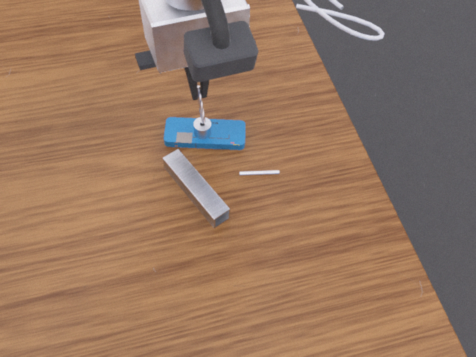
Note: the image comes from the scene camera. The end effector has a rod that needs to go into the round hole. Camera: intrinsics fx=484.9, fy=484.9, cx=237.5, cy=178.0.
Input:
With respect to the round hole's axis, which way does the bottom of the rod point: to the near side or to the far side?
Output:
near side
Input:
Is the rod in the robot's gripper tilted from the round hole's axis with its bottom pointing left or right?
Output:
right
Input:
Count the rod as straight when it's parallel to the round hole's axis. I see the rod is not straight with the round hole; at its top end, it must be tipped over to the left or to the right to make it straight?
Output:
It must be tipped to the right.
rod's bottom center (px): x=203, y=122
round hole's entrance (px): x=202, y=123
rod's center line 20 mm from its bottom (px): x=201, y=106
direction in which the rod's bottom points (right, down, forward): [0.11, 0.79, 0.60]
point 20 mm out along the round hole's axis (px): x=202, y=111
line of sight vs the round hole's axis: 39°
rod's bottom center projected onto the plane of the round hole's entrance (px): x=203, y=124
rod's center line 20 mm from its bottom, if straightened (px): x=203, y=110
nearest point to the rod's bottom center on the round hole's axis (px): x=202, y=122
